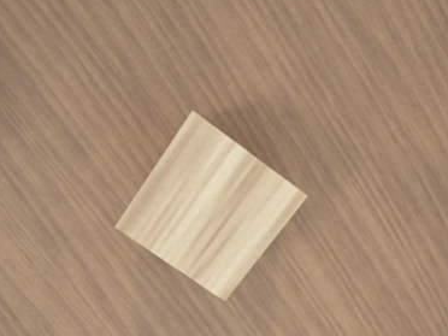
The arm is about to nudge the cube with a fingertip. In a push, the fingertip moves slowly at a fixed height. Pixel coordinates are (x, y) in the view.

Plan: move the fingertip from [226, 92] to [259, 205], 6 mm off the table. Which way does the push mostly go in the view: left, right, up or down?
down

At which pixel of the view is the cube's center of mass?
[210, 200]

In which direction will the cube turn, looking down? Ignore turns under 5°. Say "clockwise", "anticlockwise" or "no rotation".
clockwise
